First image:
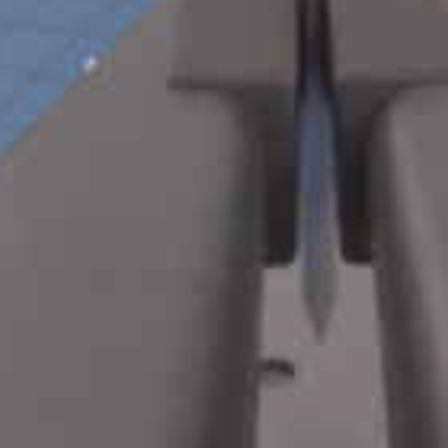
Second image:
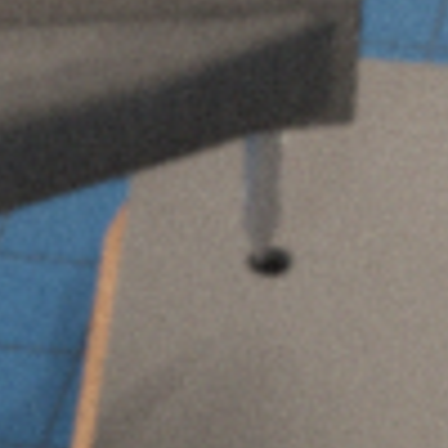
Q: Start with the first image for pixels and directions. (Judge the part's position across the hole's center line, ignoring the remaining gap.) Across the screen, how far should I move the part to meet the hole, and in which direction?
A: 4.4 mm to the left
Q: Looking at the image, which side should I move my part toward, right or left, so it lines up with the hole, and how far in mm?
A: Left, 4.4 mm
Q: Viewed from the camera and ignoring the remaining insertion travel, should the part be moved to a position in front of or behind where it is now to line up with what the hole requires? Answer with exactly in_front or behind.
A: behind
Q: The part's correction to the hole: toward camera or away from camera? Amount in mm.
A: Away from camera, 2.2 mm.
